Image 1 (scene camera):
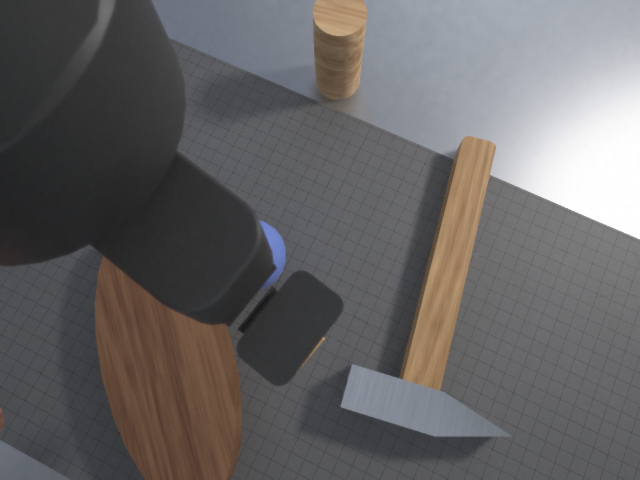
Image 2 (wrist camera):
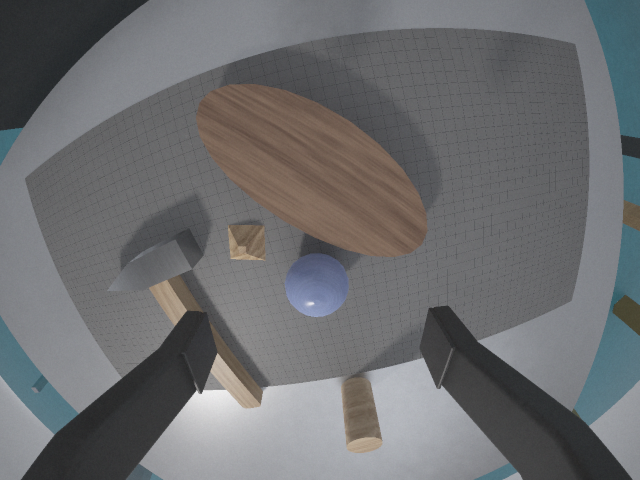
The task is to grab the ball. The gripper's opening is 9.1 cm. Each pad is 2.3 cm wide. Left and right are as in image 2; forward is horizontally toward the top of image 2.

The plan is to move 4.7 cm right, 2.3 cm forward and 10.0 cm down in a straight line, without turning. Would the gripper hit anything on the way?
Yes.
